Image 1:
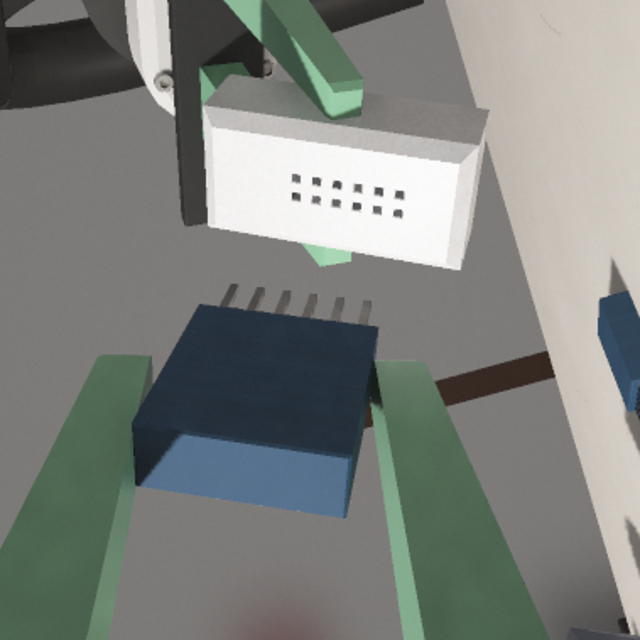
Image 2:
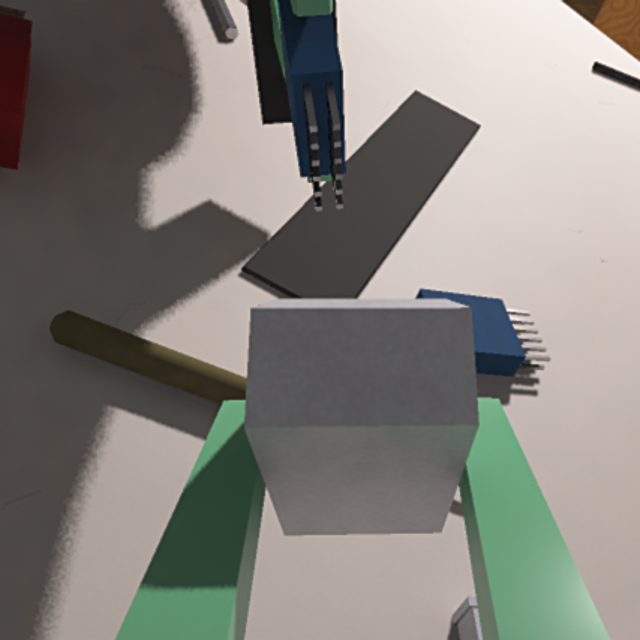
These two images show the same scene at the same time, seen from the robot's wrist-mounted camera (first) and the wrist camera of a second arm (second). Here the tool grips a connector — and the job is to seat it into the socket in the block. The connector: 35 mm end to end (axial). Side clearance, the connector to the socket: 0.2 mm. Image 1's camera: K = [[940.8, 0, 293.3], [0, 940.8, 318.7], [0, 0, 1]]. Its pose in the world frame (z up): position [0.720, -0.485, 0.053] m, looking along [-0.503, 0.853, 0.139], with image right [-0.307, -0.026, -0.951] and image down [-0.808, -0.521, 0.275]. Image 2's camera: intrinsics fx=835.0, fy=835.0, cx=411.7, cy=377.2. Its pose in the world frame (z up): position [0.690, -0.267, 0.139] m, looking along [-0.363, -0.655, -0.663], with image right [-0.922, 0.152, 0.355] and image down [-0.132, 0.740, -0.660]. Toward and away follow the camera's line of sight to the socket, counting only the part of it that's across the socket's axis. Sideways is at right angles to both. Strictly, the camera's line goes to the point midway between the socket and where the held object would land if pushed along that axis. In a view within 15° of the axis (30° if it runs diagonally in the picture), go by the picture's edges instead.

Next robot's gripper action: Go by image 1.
Tilt the connector's rear end 2.7° left and 9.6° farther from the camera, pivoting on its tip. Move the connector 1.0 mm left and 5.4 mm farther from the camera. Then push it straight in.
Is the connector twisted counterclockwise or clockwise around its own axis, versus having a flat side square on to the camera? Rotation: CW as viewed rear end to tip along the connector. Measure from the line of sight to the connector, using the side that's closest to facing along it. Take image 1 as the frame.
Counterclockwise
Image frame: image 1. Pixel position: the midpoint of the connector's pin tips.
[299, 307]
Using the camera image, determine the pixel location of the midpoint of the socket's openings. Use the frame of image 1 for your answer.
[346, 196]
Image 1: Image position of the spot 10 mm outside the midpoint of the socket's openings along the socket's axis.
[331, 226]
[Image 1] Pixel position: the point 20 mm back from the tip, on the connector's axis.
[269, 390]
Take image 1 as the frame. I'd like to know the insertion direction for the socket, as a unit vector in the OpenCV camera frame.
[0.28, -0.58, 0.76]
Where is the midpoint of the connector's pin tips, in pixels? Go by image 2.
[327, 170]
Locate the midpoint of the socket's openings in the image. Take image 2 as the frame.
[358, 383]
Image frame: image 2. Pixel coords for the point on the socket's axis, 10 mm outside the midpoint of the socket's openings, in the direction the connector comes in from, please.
[358, 318]
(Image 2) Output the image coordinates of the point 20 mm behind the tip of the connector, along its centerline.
[312, 83]
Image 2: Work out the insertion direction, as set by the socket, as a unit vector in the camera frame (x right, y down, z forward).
[0.03, 0.91, -0.41]
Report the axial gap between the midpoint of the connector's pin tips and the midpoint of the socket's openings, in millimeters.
37.9
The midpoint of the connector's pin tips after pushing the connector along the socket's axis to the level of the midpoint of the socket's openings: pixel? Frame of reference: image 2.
[324, 391]
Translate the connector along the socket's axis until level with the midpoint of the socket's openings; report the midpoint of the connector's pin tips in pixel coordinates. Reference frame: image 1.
[364, 173]
